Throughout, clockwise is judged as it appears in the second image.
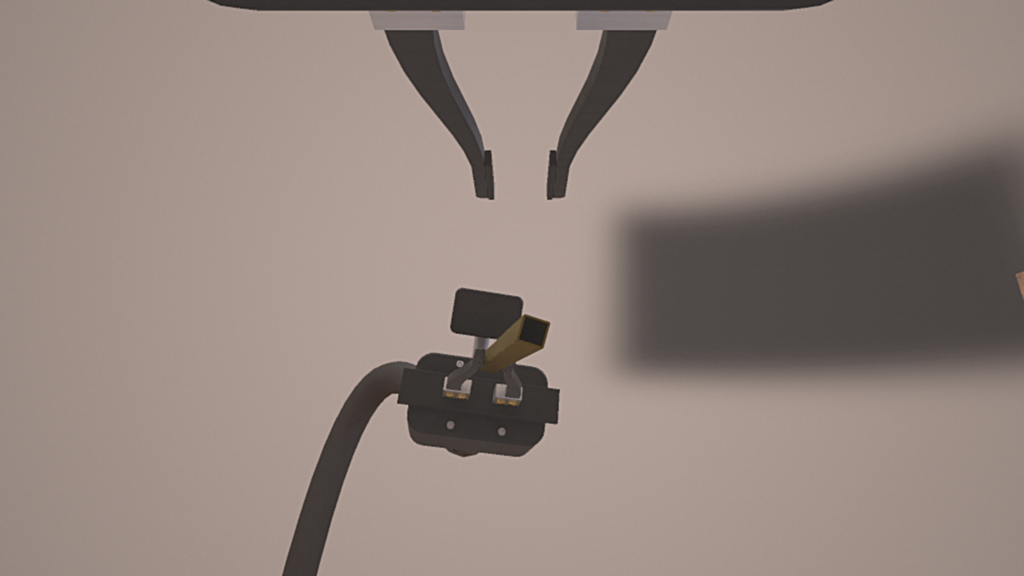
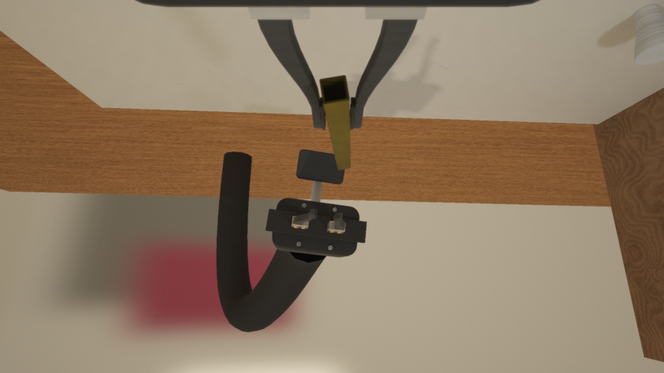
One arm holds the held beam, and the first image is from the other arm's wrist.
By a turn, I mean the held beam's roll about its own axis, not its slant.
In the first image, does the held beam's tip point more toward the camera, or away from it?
Toward
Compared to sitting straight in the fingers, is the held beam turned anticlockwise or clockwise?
Anticlockwise
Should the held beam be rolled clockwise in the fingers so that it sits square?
Yes
